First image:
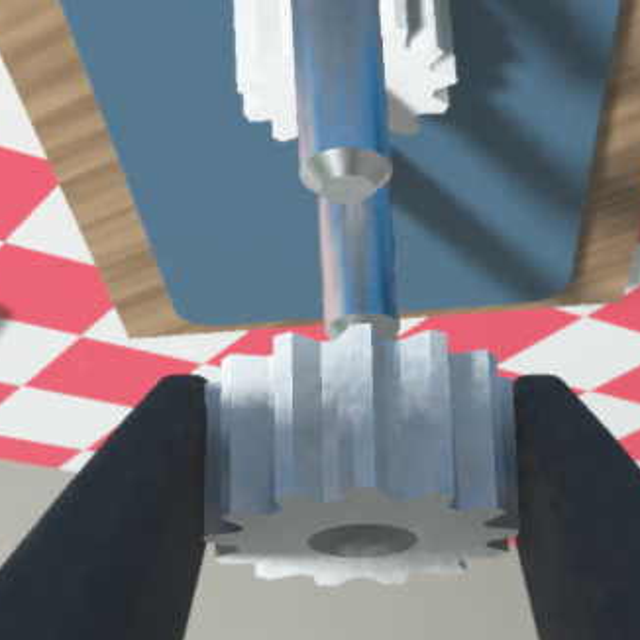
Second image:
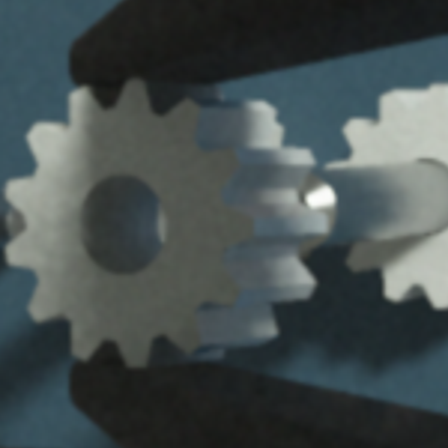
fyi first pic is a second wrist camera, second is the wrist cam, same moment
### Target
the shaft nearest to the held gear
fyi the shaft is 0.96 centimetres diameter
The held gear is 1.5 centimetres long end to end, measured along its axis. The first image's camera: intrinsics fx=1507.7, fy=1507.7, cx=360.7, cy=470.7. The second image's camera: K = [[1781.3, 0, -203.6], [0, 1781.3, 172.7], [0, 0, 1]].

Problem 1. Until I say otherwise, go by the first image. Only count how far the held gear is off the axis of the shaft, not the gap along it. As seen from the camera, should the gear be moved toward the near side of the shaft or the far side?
far

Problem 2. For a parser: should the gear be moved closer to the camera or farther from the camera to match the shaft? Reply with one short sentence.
It should be moved farther from the camera.

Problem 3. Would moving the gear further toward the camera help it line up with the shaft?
No

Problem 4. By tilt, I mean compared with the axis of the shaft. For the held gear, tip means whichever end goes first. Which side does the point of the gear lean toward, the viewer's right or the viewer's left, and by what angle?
The viewer's right, 2.0°

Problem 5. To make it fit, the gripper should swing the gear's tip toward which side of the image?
Left

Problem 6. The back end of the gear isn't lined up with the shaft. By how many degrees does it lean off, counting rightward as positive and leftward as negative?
-2.0°
